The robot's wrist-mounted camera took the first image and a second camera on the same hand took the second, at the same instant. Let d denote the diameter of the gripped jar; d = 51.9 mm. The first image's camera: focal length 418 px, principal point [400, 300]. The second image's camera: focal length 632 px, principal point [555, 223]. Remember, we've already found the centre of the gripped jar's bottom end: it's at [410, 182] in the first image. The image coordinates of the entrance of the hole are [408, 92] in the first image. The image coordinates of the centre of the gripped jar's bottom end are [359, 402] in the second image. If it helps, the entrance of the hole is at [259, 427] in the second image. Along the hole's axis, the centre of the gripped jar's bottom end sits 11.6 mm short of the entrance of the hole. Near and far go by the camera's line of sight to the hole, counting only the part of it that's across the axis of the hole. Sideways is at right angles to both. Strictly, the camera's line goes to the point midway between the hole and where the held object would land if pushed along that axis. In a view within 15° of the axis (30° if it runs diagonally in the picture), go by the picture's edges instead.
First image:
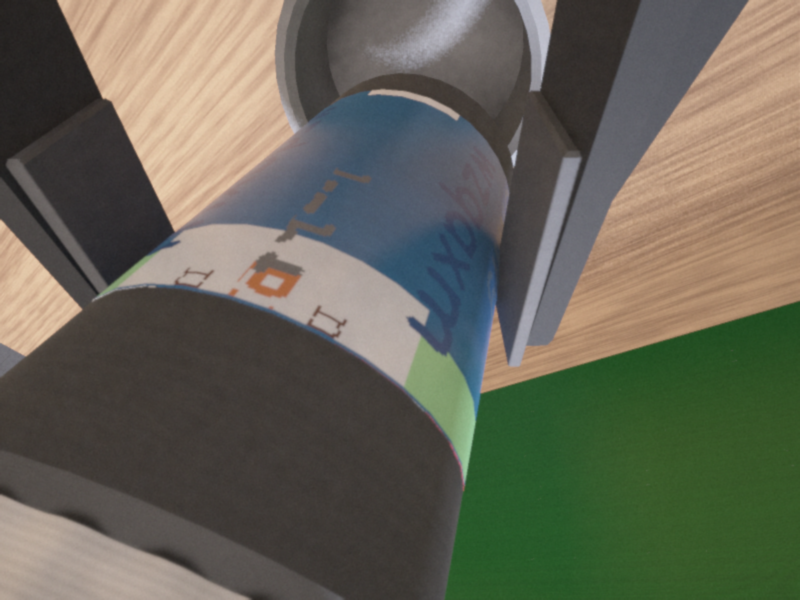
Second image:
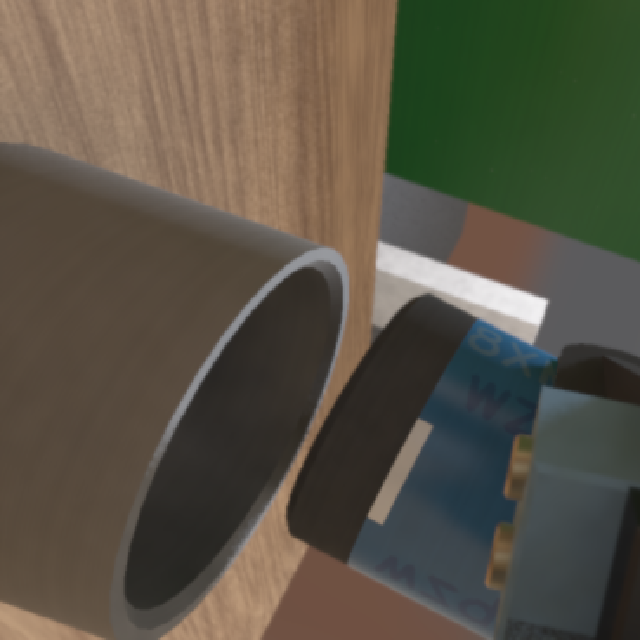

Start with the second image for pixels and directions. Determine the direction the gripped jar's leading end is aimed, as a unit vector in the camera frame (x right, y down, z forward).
[-0.89, -0.45, 0.02]
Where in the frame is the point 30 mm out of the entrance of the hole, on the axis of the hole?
[419, 484]
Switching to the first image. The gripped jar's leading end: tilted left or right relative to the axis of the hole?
Right
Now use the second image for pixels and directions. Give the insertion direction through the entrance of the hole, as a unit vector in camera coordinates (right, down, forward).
[-0.94, -0.33, 0.01]
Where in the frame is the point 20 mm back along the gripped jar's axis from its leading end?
[446, 447]
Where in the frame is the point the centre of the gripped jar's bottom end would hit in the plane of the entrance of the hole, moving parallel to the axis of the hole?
[306, 383]
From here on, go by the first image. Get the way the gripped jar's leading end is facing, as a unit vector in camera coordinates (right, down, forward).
[0.28, -0.65, 0.70]
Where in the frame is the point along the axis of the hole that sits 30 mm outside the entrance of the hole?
[388, 143]
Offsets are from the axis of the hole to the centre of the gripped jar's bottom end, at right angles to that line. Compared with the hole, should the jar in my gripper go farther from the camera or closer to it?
It should go closer to the camera.
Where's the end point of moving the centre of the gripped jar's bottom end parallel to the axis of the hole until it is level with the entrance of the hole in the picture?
[416, 162]
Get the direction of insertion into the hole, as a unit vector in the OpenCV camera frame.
[0.15, -0.69, 0.71]
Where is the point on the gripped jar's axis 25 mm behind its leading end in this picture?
[380, 236]
